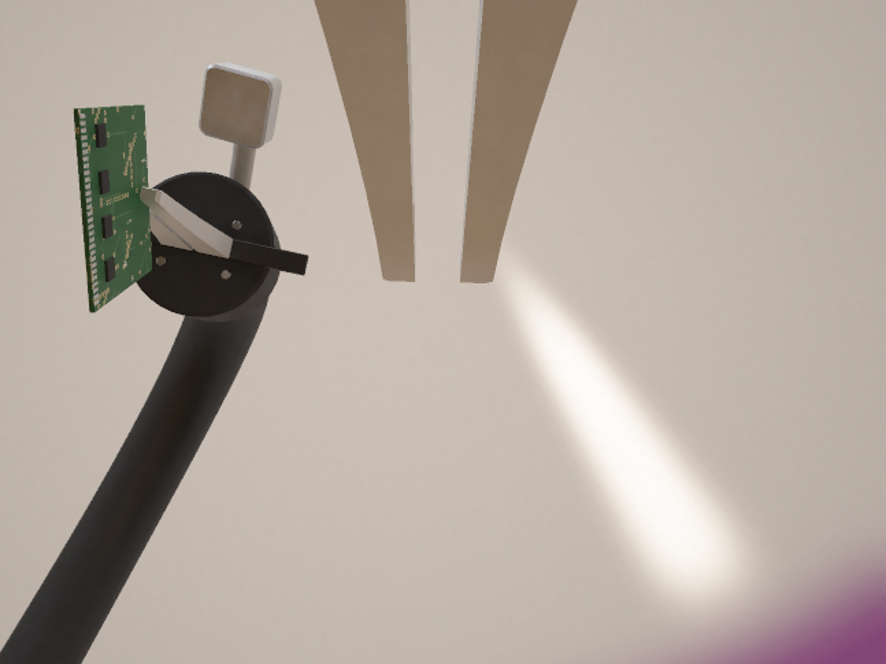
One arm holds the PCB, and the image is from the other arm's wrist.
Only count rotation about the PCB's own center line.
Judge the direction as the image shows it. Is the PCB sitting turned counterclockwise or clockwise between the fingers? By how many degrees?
Counterclockwise, 9°
